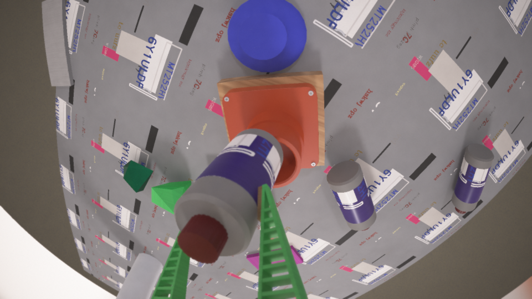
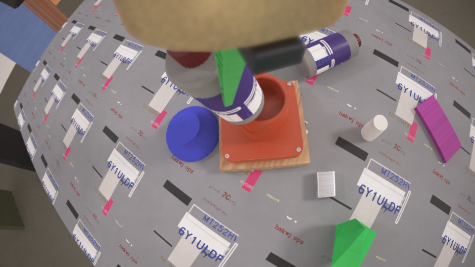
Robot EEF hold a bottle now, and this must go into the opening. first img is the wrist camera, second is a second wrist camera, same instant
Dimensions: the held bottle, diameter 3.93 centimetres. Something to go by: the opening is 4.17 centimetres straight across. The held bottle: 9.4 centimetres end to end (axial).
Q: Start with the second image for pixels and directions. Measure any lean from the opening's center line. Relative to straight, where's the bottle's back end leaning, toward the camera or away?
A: It's leaning toward the camera.

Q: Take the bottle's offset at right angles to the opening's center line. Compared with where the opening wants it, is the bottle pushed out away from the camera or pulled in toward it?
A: Pulled in

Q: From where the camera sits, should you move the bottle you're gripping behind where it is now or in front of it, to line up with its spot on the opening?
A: Behind

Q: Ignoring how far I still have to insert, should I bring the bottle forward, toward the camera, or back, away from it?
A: I should bring it back.

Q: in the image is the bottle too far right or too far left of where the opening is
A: too far left

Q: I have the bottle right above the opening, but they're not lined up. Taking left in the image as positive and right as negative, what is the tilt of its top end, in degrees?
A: 7°

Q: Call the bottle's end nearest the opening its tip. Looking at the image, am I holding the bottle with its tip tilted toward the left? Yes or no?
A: No
